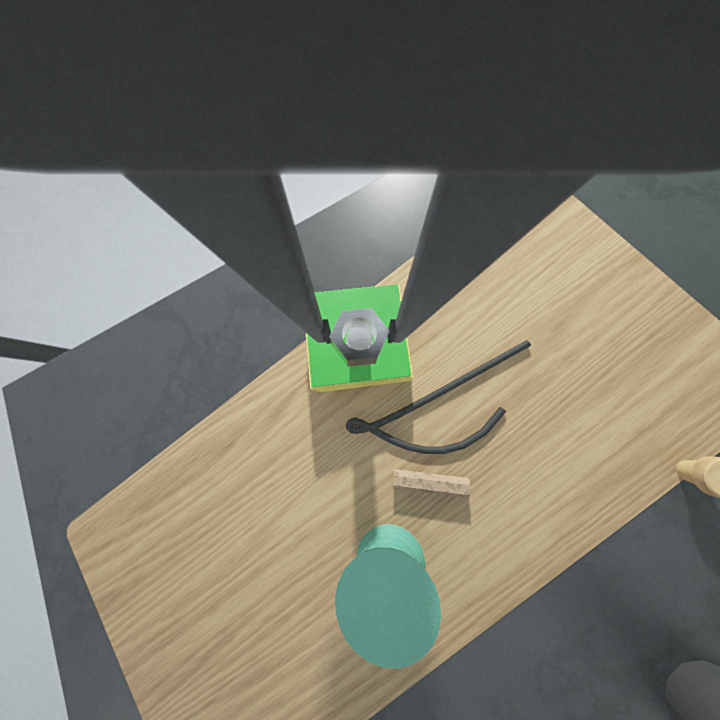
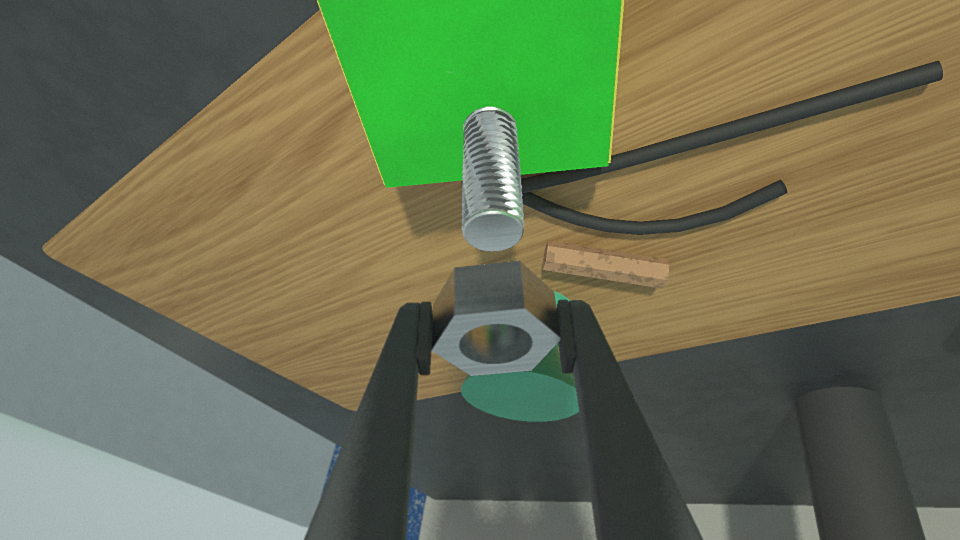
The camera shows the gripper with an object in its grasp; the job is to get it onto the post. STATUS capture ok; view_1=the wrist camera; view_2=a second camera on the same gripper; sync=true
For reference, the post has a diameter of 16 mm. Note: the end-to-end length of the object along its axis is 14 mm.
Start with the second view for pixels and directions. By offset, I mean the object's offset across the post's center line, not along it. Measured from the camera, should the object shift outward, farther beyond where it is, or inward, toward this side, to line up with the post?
Inward
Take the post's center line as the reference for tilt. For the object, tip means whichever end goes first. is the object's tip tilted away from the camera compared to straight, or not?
yes
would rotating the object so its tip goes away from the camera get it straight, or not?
no
